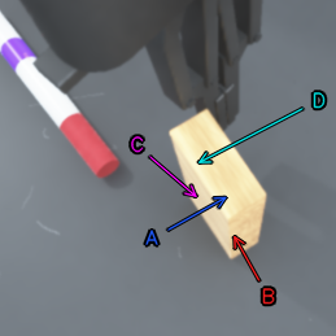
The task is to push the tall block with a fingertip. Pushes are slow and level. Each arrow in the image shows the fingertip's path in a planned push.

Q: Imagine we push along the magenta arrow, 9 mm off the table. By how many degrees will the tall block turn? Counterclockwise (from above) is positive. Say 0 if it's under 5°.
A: 0
